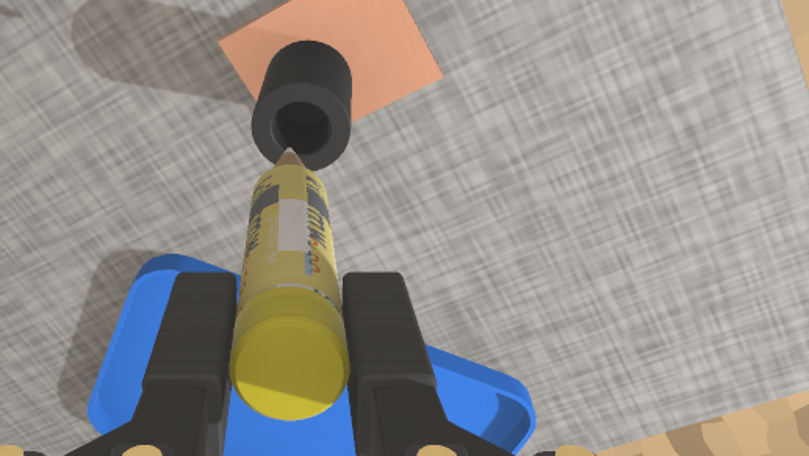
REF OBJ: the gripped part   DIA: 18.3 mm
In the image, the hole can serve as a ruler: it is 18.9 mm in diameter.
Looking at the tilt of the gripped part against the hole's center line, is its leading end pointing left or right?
left

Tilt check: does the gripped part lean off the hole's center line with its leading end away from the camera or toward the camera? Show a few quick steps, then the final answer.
If it were straight, the gripped part would be seen about 28° from end-on
It's seen about 18° from end-on
Its back end leans 28 - 18 = 10° toward the camera, so its leading end points away from the camera
Answer: away

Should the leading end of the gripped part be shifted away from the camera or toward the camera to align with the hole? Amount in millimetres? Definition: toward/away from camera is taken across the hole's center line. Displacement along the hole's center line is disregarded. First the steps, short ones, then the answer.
Leading end at [289, 150], hole at [300, 129]
Gap along the axis ≈ 18.7 mm
Pushed straight in, it lands at [294, 123]
Its miss has a component of 4.2 px toward the camera
Scale that way ≈ 2.8 px/mm
Offset = 4.2 / 2.8 = 1.5 mm
Answer: away, 1.5 mm
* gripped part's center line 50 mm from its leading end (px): [289, 215]
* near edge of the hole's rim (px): [305, 102]
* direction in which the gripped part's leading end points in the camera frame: [0.00, -0.29, 0.96]
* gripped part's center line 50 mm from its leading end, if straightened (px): [271, 247]
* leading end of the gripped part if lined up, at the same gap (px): [296, 156]
